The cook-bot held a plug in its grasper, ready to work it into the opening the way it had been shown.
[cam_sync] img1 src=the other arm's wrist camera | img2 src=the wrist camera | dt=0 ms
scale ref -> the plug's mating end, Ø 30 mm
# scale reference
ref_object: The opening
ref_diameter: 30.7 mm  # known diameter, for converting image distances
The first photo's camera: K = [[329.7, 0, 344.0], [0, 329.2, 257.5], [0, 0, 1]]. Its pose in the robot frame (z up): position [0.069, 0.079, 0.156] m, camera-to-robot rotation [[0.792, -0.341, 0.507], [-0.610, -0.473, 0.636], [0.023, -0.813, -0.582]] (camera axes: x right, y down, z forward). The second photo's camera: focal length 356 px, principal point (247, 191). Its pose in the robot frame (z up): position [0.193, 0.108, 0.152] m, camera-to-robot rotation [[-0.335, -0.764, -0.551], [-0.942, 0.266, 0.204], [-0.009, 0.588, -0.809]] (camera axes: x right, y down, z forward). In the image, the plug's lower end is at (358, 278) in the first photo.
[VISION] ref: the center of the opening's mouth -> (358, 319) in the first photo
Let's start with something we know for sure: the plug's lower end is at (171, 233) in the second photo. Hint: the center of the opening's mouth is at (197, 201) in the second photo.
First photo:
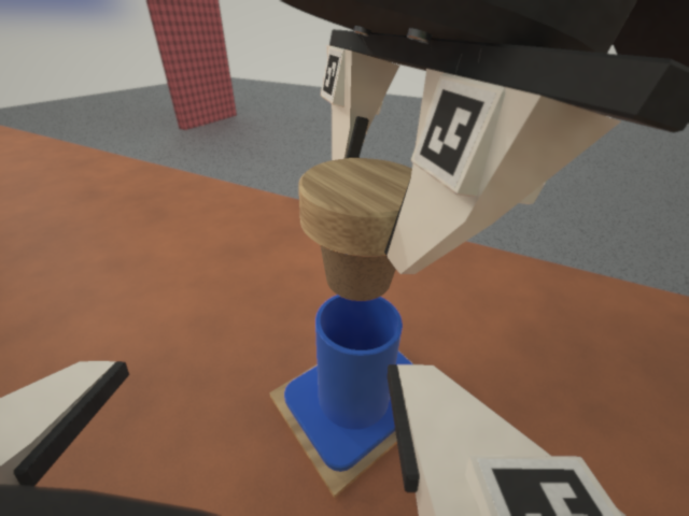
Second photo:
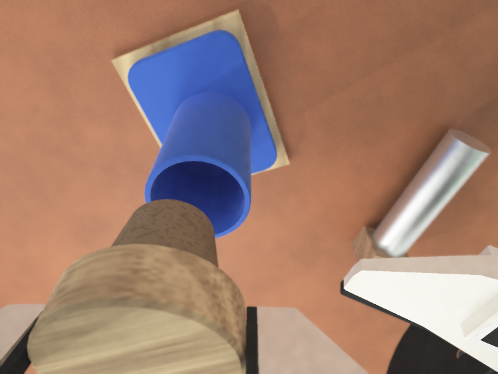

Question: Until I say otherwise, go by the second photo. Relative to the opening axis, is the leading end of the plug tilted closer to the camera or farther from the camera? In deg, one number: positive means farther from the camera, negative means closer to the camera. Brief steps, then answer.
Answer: Leading end at (171, 233)
30 mm back along its center line: (149, 326)
If it were straight, that would be at (146, 327)
The difference has a component of 1.2 px closer to the camera
At about 2.63 px/mm, that's 1.2 / 2.63 = 0.5 mm
Its tail end leans asin(0.5 / 30) = 1° that way, so its leading end points farther from the camera
Answer: 1

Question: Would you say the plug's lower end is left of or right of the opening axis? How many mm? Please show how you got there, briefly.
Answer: Leading end at (171, 233), opening at (197, 201)
Gap along the axis ≈ 16.3 mm
Pushed straight in, it lands at (180, 198)
Its miss has a component of 17.3 px left
Scale that way ≈ 3.12 px/mm
Offset = 17.3 / 3.12 = 5.5 mm
Answer: Left, 5.5 mm
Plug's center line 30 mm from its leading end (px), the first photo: (364, 208)
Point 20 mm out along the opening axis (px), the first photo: (361, 280)
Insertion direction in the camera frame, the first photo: [-0.02, 0.81, 0.58]
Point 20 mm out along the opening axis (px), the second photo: (189, 245)
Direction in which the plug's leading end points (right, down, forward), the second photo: [-0.01, -0.58, 0.81]
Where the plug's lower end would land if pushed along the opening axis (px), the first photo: (356, 309)
